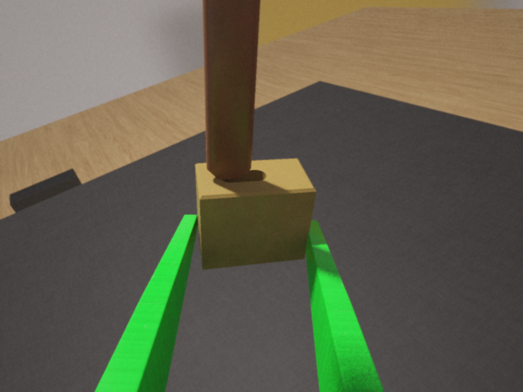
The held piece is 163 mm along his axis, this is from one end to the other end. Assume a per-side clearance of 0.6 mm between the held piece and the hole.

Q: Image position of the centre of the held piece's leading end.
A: (228, 176)

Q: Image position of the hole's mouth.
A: (243, 176)

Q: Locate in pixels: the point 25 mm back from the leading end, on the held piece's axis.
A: (229, 114)

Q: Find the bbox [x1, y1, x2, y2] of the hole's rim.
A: [220, 169, 266, 182]

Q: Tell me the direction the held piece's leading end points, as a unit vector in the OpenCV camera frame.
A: [-0.06, 0.81, 0.58]

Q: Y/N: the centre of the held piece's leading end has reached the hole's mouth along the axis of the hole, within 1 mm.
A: yes

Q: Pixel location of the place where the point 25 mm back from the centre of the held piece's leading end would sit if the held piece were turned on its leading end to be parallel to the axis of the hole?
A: (229, 114)

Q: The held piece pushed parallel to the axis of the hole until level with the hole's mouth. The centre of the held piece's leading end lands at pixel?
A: (228, 177)

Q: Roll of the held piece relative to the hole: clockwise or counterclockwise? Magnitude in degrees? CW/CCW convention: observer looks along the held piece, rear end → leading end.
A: 3° clockwise

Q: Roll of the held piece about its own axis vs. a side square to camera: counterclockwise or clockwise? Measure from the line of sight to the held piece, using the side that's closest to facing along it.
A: counterclockwise

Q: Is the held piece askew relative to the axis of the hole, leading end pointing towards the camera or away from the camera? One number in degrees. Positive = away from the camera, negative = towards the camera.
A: 0

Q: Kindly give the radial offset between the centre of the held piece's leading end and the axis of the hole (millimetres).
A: 5.6
